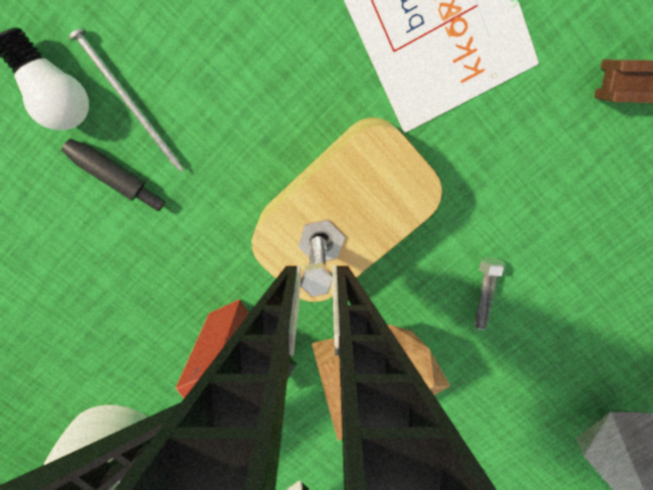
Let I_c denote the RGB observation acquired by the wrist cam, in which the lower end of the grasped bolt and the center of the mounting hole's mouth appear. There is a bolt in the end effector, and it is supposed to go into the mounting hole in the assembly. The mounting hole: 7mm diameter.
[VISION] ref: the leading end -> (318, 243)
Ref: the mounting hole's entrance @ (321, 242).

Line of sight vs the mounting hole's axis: 22 deg
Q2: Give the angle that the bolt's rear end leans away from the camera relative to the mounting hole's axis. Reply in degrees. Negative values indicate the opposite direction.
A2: 0
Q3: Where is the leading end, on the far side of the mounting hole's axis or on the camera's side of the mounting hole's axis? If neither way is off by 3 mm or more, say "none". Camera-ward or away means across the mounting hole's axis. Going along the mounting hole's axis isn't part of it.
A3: none
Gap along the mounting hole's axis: 1.3 mm
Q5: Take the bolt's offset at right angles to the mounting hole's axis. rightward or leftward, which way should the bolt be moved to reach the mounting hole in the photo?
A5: rightward
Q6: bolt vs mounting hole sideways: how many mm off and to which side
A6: 1.1 mm, left
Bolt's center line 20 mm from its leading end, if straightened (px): (317, 266)
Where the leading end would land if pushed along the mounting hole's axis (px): (318, 242)
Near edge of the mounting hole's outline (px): (321, 233)
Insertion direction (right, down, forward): [0.00, -0.38, 0.92]
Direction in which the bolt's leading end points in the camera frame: [0.00, -0.38, 0.92]
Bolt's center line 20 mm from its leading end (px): (317, 266)
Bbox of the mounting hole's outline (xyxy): [311, 233, 330, 250]
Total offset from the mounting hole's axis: 1.1 mm
